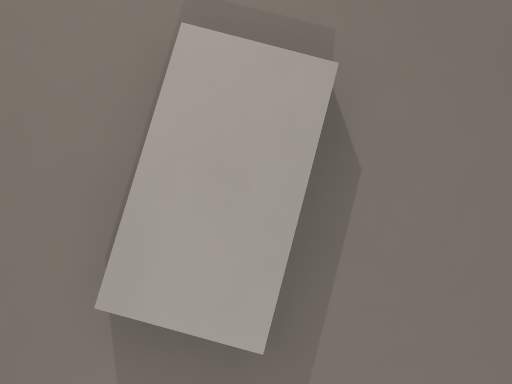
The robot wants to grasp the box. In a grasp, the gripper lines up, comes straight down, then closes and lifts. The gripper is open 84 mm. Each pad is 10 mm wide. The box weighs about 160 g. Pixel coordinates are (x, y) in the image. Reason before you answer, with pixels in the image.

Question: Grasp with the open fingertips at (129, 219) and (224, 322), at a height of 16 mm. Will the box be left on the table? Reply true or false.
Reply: Way in: a finger hits the box at (122, 215).
Answer: true
